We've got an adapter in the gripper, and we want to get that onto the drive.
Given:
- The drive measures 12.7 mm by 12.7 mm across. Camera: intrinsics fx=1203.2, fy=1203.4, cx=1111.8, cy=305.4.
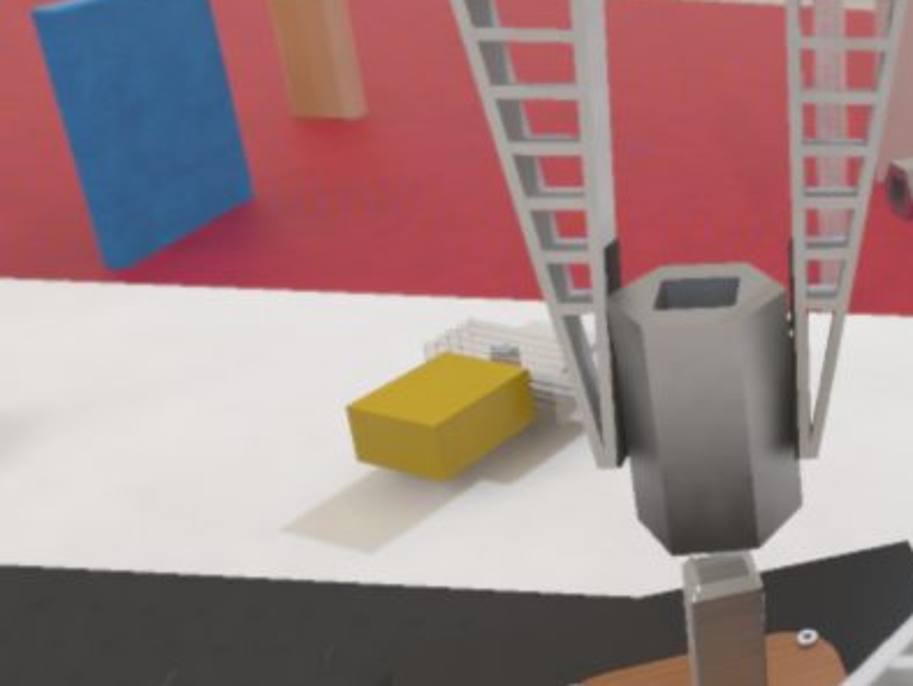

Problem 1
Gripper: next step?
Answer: Roll the adapter 14 degrees counterclockwise, as seen from its tail end. Move the adapter 0.7 mm left and 2.0 mm toward the camera. Then push it straight on.
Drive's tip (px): x=721, y=566
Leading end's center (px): x=721, y=513
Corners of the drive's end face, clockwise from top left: x=687, y=556, x=744, y=544, x=755, y=576, x=696, y=589
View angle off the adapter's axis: 57 degrees
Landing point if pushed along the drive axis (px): x=724, y=559
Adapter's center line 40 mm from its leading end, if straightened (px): x=707, y=317
